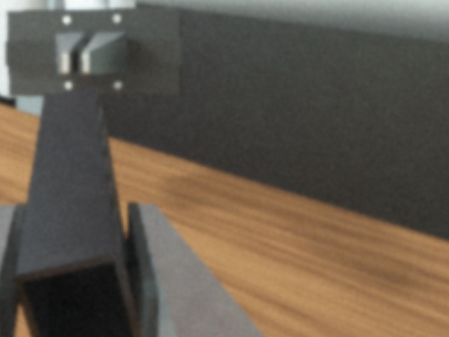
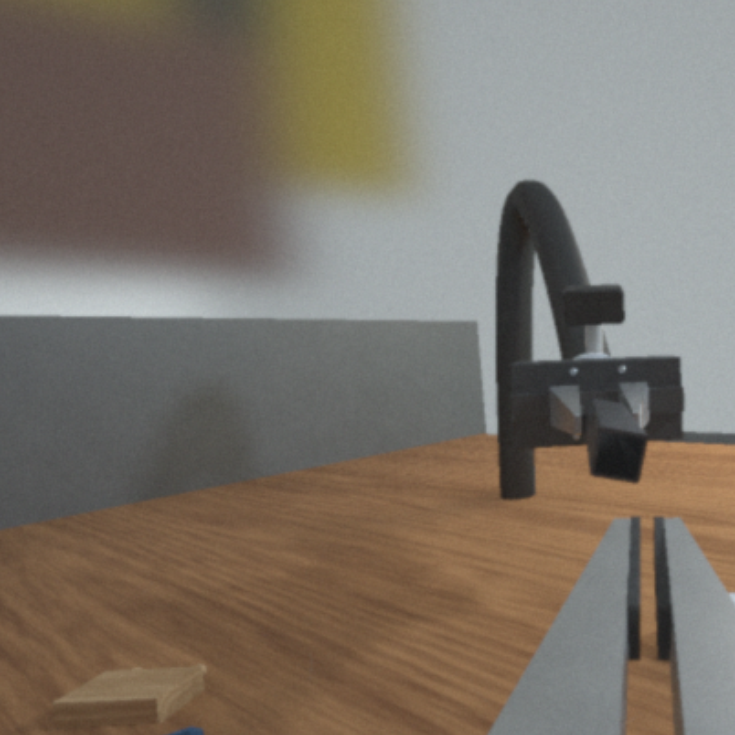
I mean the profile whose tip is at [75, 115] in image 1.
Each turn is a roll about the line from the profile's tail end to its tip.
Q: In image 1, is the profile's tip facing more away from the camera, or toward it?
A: Away
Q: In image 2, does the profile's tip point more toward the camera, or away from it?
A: Toward
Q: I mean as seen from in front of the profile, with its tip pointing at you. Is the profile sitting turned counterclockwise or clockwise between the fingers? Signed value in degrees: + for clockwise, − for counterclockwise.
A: 13.7
